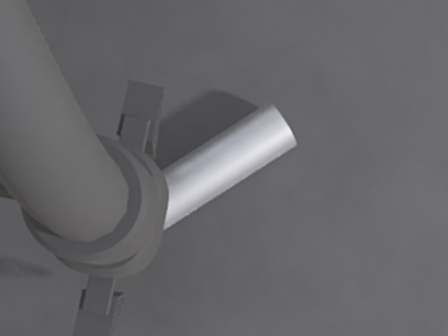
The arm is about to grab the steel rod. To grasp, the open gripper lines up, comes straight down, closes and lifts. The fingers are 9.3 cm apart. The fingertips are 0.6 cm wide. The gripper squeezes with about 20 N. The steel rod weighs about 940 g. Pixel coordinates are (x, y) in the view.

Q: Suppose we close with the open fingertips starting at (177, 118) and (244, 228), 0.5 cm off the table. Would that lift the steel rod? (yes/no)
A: yes
